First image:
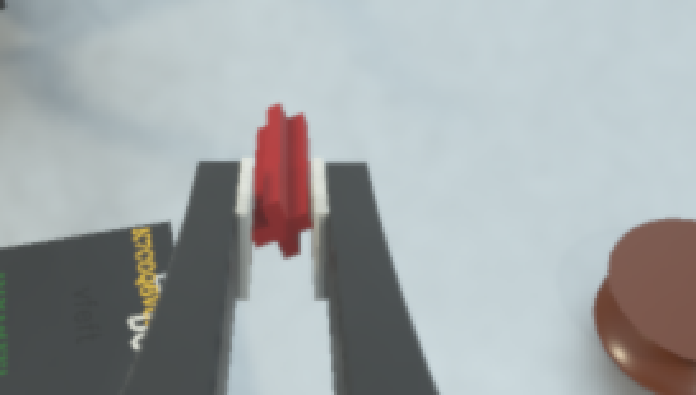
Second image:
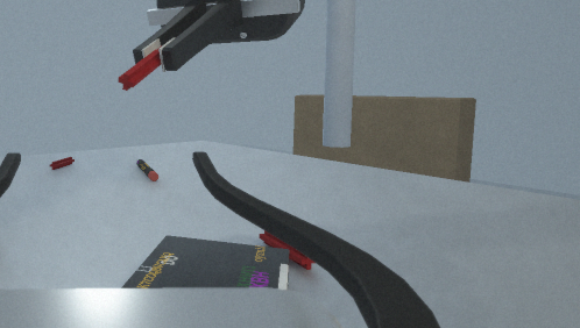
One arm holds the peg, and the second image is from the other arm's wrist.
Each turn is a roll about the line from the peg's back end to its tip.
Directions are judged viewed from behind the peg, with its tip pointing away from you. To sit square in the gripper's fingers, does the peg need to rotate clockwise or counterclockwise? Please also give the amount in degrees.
21° clockwise
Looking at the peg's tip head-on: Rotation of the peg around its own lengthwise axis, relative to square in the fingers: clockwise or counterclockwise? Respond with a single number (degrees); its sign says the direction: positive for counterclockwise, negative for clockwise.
-21
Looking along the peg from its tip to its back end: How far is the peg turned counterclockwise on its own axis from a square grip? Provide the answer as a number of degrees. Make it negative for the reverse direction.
-21
